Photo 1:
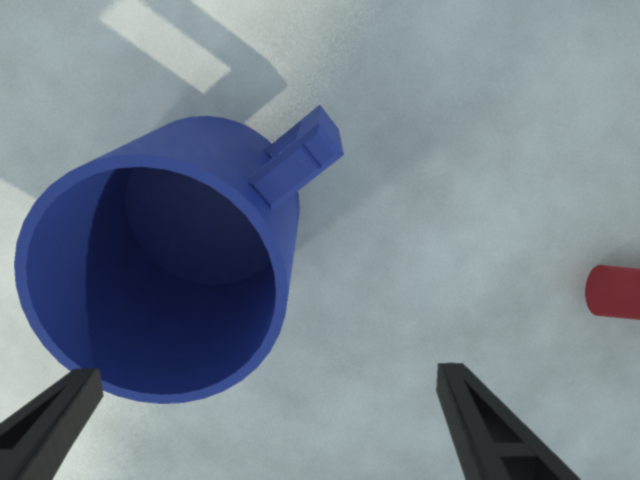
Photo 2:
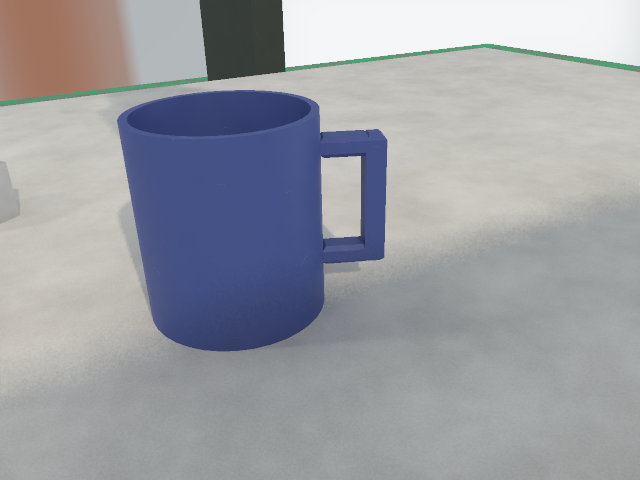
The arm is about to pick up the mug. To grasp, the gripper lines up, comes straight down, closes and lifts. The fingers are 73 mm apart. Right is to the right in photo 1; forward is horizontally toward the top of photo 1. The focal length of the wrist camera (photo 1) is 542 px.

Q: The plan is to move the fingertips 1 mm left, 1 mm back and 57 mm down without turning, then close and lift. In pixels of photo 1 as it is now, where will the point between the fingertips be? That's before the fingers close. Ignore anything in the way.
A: (282, 280)

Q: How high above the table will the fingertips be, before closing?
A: 77 mm

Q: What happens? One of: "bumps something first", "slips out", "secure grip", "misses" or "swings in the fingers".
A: secure grip
